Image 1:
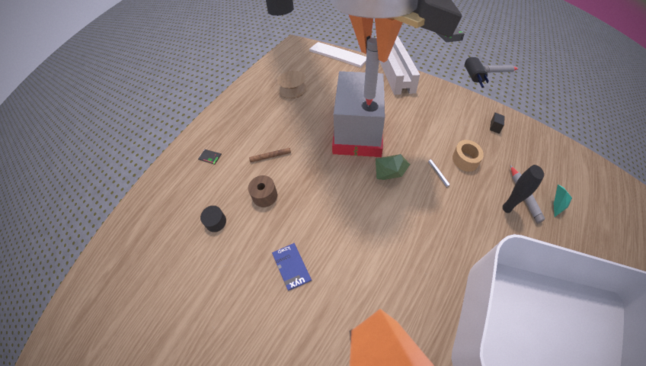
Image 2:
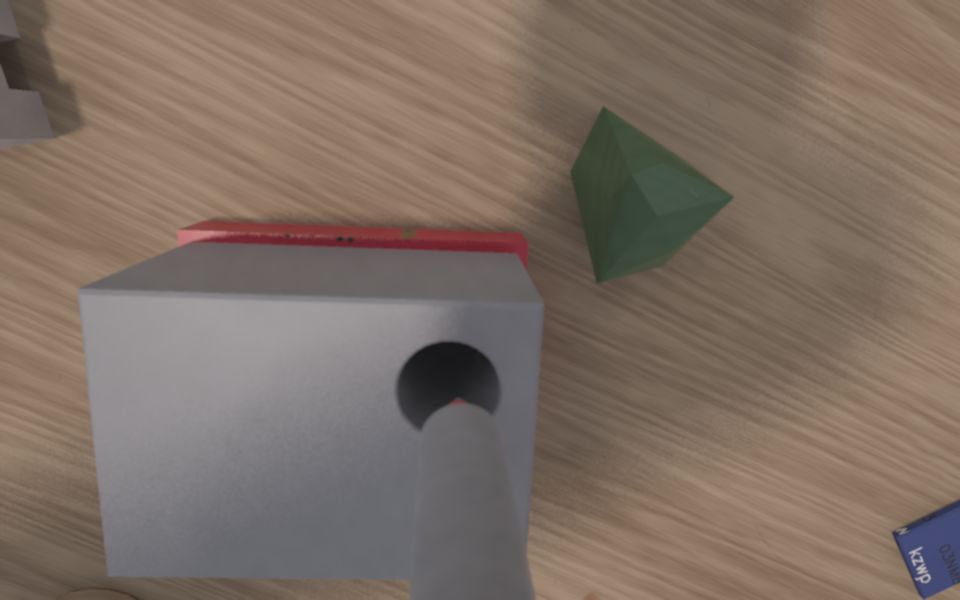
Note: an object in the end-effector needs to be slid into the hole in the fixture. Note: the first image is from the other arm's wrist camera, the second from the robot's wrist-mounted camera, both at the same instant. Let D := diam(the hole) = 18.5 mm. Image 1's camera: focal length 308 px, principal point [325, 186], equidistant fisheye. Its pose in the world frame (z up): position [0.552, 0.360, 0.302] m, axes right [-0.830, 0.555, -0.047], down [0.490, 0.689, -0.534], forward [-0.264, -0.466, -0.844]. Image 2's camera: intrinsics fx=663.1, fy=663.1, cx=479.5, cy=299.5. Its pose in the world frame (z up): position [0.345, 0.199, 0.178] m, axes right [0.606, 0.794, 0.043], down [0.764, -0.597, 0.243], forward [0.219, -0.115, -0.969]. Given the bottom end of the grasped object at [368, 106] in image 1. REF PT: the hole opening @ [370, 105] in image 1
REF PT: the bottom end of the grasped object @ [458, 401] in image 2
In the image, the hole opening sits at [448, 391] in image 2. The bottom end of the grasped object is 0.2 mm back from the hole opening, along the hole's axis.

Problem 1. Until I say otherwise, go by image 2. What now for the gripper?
It's lined up and straight, so guide it straight in.
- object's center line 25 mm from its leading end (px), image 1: [370, 89]
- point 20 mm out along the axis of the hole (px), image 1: [371, 92]
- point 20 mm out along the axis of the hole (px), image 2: [448, 442]
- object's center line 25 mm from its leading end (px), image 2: [462, 467]
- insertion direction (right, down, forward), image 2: [-0.04, -0.24, 0.97]
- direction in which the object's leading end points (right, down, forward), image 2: [-0.06, -0.23, 0.97]
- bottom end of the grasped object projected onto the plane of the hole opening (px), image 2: [458, 400]
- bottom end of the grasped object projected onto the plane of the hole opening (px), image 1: [368, 106]
